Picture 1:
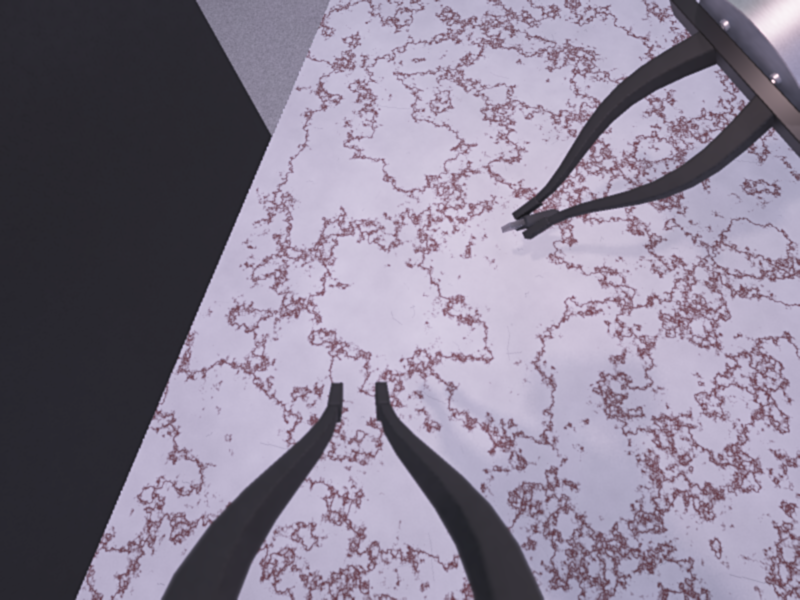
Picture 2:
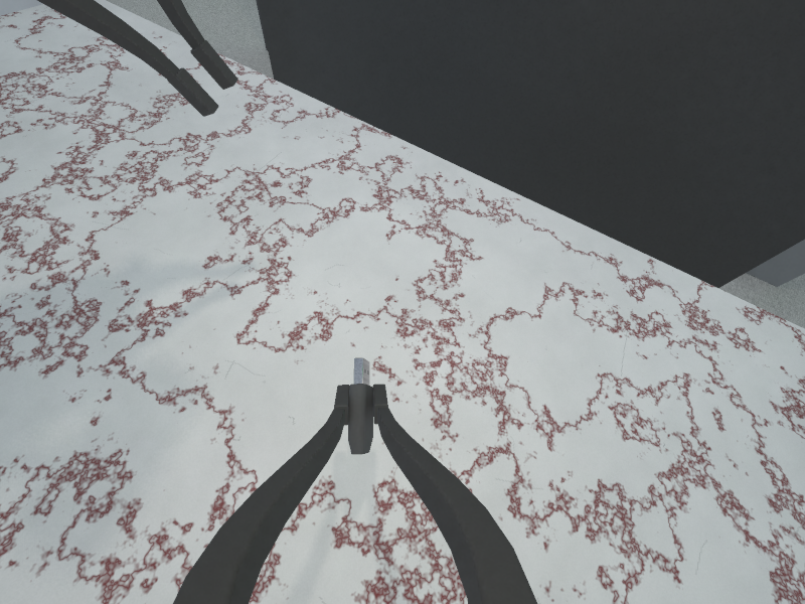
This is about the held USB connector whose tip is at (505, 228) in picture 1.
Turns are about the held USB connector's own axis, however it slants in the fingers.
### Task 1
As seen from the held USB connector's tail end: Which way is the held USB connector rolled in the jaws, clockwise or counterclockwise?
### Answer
Counterclockwise

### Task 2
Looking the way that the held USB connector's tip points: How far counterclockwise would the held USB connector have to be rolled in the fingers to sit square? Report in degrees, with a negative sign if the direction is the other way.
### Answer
-17

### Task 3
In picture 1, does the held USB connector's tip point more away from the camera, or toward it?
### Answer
Toward

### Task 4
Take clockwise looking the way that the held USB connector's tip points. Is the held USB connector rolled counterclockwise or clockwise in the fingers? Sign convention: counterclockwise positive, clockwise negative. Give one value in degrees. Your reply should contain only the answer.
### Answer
17
